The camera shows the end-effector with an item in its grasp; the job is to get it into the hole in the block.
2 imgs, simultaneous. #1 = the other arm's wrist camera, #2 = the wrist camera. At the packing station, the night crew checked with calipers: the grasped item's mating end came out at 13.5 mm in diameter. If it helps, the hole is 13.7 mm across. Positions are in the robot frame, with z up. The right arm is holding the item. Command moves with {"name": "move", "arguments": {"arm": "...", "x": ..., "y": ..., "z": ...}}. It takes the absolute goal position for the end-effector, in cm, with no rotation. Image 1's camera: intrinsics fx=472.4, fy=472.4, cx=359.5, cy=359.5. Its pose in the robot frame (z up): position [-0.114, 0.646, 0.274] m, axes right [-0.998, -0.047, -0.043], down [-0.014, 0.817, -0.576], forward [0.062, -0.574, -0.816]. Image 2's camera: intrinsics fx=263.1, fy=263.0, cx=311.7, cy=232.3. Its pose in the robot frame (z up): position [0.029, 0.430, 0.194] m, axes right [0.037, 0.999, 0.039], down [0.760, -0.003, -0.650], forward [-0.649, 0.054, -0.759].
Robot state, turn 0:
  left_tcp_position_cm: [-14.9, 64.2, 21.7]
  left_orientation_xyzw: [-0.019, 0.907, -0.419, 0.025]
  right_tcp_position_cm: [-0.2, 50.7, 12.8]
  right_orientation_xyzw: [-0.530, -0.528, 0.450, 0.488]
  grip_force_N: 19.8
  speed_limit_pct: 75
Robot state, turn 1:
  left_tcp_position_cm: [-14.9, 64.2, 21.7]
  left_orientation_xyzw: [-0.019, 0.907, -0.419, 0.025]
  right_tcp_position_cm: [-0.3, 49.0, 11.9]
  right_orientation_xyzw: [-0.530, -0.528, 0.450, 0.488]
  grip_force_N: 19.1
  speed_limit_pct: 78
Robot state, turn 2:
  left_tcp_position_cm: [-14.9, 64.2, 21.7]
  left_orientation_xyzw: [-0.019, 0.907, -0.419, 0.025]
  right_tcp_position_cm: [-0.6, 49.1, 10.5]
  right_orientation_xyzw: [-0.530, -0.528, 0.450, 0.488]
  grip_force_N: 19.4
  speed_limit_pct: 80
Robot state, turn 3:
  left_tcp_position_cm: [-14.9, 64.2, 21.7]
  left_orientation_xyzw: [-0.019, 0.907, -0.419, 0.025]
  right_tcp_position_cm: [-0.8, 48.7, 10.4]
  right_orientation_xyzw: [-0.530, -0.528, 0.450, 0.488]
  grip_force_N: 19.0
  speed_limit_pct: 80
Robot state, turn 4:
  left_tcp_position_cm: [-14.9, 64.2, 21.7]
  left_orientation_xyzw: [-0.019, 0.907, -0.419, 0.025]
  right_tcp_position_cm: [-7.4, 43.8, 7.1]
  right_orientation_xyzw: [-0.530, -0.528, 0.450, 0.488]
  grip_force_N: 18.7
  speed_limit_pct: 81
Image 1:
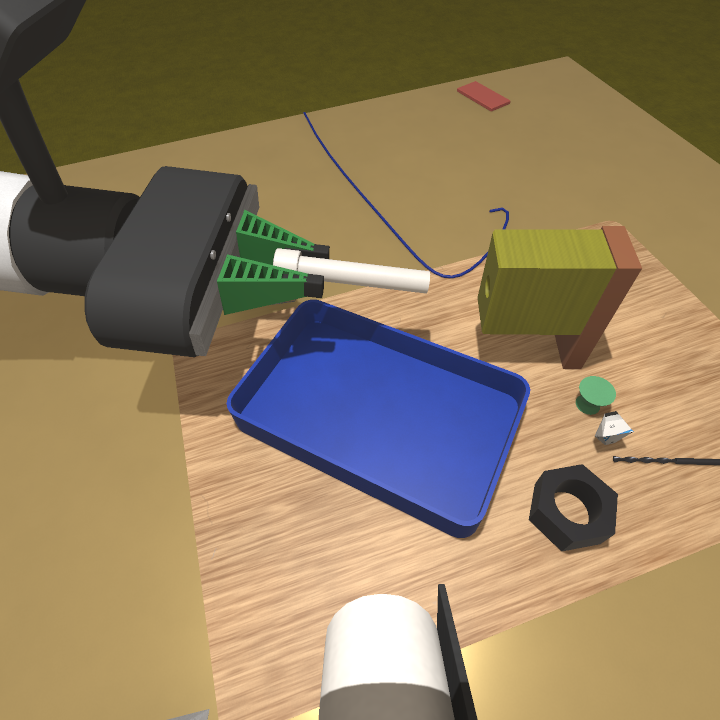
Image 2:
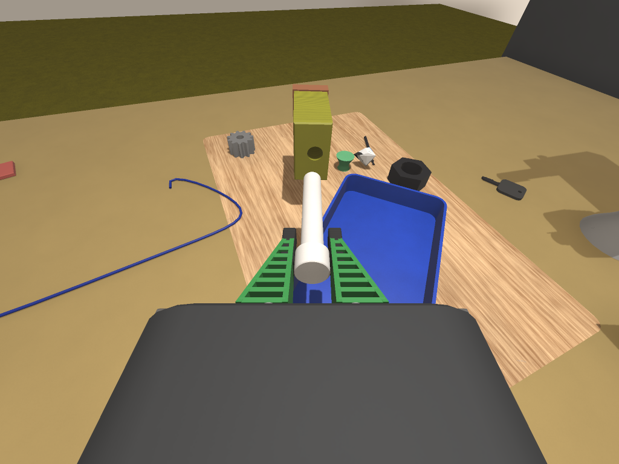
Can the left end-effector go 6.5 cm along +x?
{"name": "move", "arguments": {"arm": "left", "x": -8.4, "y": 64.2, "z": 21.7}}
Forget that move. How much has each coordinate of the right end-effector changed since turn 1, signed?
[-7.1, -5.2, -4.8]
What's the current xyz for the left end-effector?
[-14.9, 64.2, 21.7]
